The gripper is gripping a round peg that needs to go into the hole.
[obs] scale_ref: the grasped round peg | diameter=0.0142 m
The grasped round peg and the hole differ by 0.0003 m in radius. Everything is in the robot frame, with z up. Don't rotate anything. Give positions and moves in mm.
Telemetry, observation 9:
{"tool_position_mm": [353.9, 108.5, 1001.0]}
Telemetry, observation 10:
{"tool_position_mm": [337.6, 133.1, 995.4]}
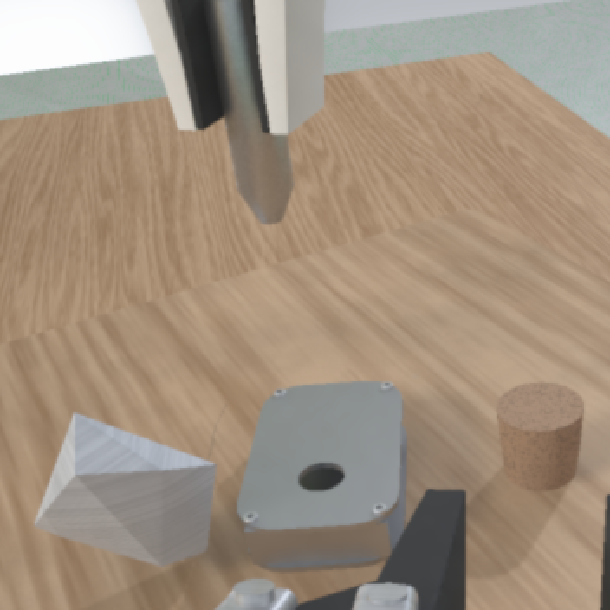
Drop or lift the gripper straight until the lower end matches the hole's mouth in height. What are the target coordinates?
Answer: [337.6, 133.1, 911.8]

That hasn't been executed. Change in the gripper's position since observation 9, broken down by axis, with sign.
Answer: [-16.3, 24.6, -5.6]

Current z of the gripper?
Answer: 995.4
